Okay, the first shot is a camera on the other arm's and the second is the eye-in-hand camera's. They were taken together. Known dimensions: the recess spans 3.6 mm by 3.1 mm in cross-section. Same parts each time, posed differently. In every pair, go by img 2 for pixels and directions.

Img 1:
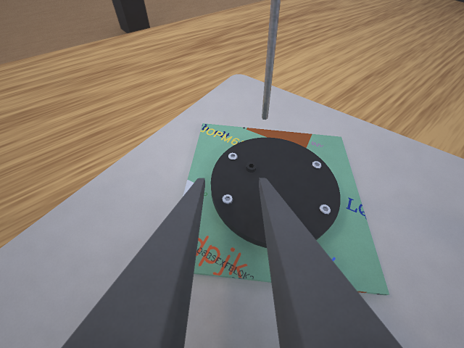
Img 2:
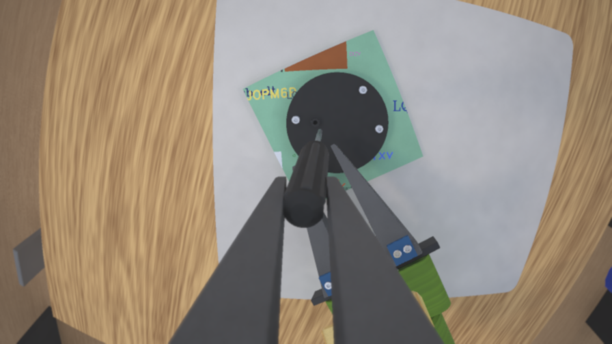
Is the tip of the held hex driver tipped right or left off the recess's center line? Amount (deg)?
Right, 4.9 deg
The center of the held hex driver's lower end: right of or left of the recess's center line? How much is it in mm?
Right, 2 mm
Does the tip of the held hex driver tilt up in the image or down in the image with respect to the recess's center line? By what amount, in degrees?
Up, 1.1 deg

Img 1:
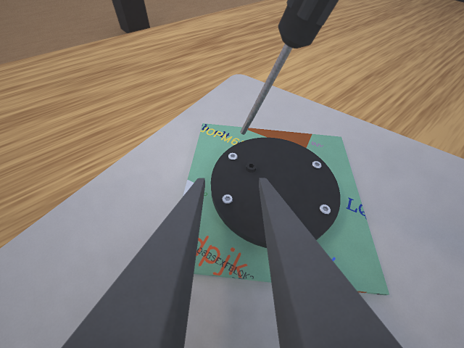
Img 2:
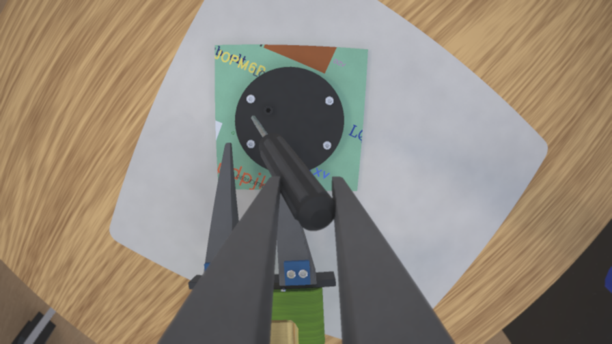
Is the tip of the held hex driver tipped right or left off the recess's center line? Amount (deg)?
Left, 15.1 deg
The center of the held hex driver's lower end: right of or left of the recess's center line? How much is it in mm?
Left, 8 mm
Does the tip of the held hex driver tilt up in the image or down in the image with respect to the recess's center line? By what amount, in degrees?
Up, 5.7 deg

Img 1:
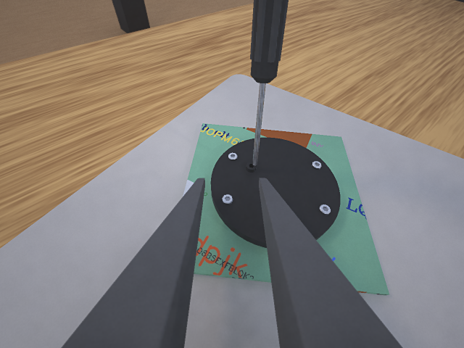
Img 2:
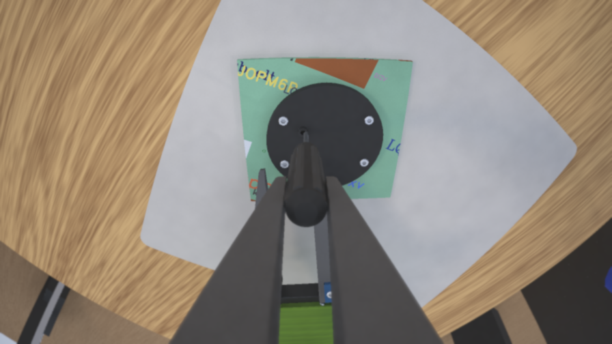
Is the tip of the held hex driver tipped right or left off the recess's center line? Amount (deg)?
Right, 1.3 deg
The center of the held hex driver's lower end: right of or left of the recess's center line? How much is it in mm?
Right, 2 mm
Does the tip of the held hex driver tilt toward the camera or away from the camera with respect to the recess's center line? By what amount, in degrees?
Away, 16.7 deg
